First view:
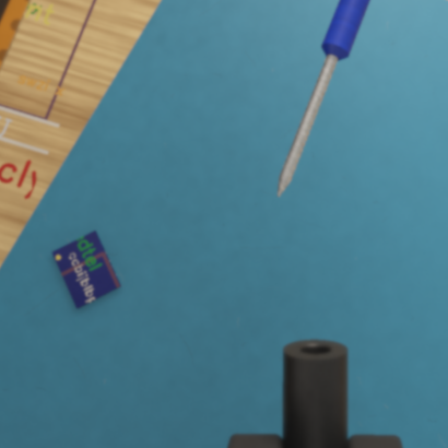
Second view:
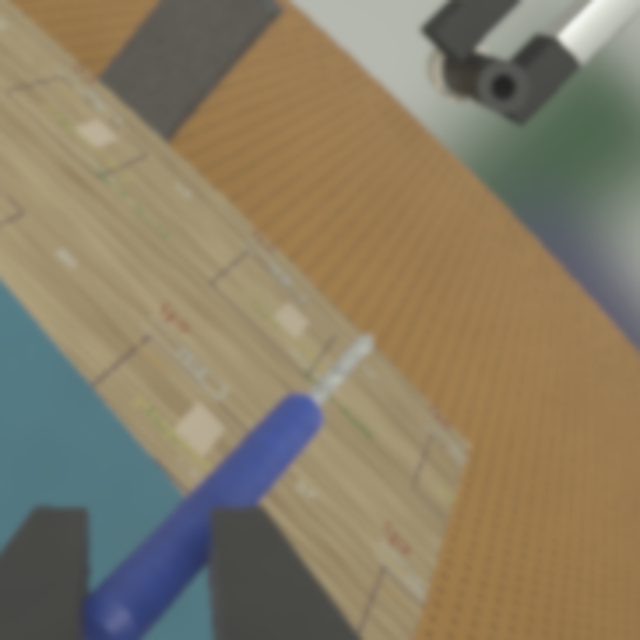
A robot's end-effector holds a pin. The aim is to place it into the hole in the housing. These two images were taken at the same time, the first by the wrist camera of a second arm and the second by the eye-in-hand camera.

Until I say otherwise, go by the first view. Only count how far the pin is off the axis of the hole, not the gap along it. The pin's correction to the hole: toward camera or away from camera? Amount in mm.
Toward camera, 50.1 mm.
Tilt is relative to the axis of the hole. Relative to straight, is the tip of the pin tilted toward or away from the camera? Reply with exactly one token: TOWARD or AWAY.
TOWARD
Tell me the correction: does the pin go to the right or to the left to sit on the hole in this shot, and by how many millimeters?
To the right, 7.0 millimeters
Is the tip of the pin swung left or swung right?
It's swung left.
